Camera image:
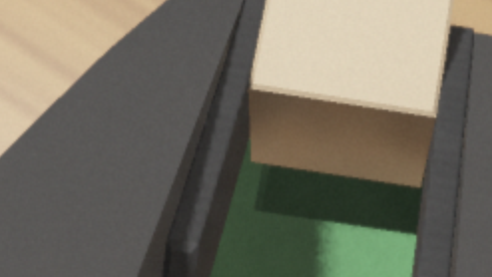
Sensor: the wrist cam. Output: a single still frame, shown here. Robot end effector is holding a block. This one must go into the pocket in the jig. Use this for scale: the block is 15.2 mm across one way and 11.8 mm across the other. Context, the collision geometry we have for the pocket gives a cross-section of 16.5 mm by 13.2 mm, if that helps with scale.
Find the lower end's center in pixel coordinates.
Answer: (347, 111)
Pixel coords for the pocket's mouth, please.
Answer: (354, 154)
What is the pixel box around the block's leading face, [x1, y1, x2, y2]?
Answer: [251, 37, 439, 188]
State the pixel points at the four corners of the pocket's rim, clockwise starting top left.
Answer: (280, 75), (450, 101), (430, 237), (253, 210)
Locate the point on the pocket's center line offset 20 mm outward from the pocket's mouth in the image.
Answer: (361, 84)
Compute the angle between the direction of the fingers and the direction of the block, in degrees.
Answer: 52 deg
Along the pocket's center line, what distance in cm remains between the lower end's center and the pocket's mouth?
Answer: 0.92 cm
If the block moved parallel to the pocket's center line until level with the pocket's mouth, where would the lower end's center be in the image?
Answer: (344, 142)
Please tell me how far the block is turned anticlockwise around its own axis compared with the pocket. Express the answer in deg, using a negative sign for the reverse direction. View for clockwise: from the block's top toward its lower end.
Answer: 0
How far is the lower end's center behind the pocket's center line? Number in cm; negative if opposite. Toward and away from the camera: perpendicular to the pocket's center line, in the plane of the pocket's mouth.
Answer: +0.11
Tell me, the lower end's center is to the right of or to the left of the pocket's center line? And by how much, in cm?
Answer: Left, 0.10 cm
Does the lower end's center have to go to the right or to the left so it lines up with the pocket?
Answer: Right
